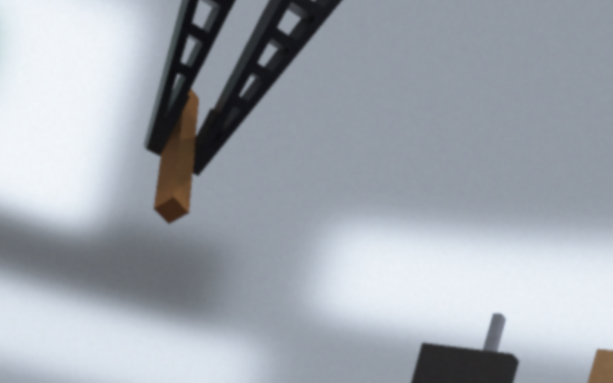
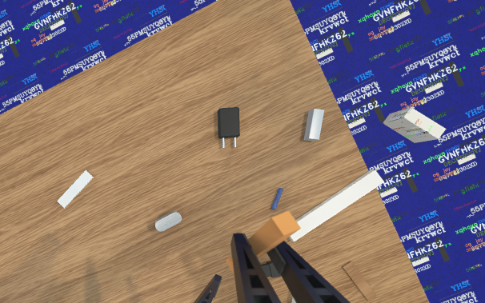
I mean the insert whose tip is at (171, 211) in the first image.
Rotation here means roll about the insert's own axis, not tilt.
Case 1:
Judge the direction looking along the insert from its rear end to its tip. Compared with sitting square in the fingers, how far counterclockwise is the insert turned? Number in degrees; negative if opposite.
22
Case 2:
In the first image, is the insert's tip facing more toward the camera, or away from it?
toward
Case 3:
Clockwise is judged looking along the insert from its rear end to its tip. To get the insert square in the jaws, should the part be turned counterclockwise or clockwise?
clockwise
